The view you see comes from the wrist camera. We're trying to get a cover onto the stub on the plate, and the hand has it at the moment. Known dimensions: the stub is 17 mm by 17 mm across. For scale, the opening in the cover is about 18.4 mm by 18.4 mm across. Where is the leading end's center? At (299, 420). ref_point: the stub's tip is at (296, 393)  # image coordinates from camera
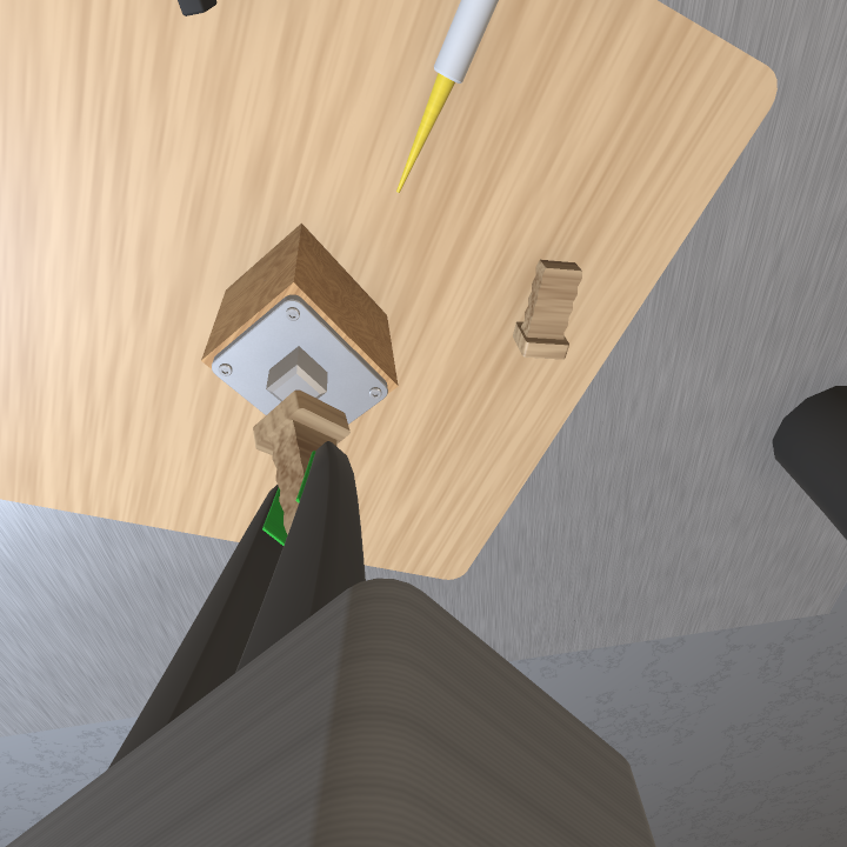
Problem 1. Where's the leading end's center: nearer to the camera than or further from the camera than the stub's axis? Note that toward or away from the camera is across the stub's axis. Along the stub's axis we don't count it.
nearer
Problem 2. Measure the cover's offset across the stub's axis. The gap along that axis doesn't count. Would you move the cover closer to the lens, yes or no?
No
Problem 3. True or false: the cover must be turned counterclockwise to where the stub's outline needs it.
False
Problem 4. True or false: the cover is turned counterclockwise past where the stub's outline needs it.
True
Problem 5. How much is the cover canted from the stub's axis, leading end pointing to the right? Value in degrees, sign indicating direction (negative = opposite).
-12
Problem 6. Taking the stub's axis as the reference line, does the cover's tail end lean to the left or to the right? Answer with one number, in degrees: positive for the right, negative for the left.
12
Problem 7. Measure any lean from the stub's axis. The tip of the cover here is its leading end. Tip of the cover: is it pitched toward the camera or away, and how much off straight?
Toward, 12°
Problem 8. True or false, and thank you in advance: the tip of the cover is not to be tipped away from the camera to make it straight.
False
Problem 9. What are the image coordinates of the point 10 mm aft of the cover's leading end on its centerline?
(304, 441)
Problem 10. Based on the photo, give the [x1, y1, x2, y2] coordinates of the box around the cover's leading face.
[250, 387, 347, 450]
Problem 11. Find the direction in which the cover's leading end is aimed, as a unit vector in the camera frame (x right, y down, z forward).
[-0.28, -0.75, 0.60]
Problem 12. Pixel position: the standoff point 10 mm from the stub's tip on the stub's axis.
(295, 407)
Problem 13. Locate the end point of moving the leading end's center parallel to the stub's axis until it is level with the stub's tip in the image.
(302, 389)
